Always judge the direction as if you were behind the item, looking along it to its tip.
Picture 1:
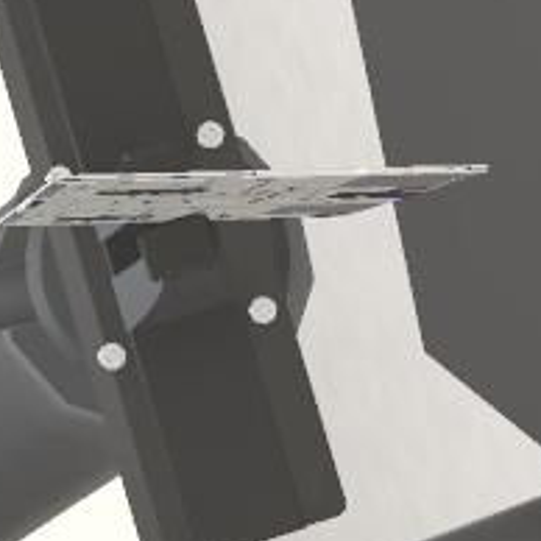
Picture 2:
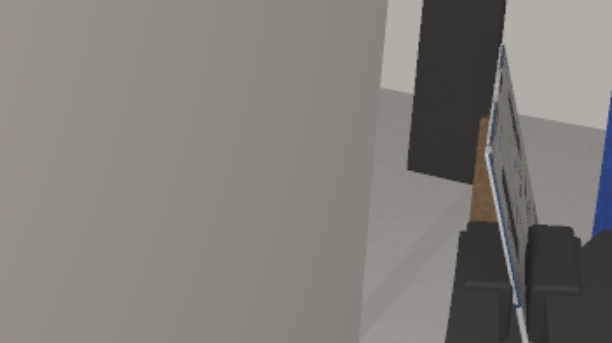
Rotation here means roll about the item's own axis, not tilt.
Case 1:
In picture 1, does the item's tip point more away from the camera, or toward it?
Toward
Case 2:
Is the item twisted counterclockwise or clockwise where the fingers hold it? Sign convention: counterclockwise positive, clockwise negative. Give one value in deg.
15
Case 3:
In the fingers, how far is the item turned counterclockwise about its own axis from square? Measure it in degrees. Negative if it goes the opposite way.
15
